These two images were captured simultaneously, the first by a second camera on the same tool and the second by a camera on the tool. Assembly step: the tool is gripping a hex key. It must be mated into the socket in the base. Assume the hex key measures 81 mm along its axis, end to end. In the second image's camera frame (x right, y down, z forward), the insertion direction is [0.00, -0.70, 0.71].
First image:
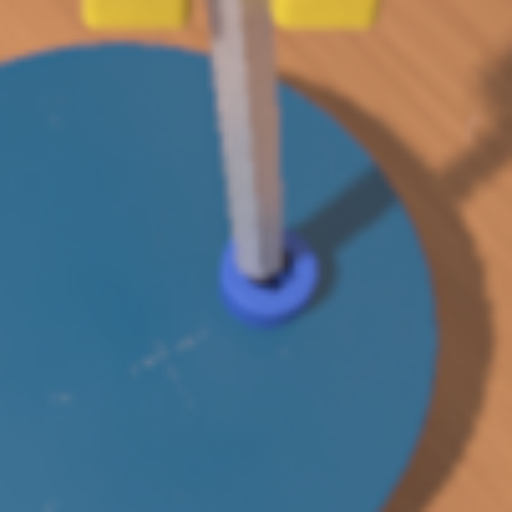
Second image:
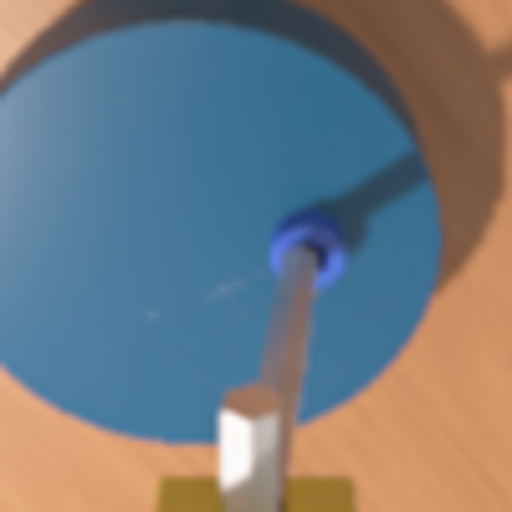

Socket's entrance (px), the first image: (270, 267)
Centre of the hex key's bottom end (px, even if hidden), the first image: (259, 257)
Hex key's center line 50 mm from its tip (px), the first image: (245, 66)
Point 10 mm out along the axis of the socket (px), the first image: (277, 239)
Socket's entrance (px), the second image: (309, 260)
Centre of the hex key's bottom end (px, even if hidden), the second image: (300, 261)
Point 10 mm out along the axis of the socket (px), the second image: (311, 289)
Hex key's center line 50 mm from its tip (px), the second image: (272, 431)
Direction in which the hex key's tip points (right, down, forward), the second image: [0.12, -0.69, 0.72]
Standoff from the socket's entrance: 2 mm
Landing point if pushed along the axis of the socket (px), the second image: (300, 256)
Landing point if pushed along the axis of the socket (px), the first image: (258, 262)

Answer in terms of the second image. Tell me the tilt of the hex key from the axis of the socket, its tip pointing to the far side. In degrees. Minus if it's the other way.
+1

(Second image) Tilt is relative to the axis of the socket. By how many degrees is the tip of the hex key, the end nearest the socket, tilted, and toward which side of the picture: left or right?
7° to the right

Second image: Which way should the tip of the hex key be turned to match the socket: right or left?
Left

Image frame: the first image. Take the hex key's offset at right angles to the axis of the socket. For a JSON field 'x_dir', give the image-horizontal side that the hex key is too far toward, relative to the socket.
left
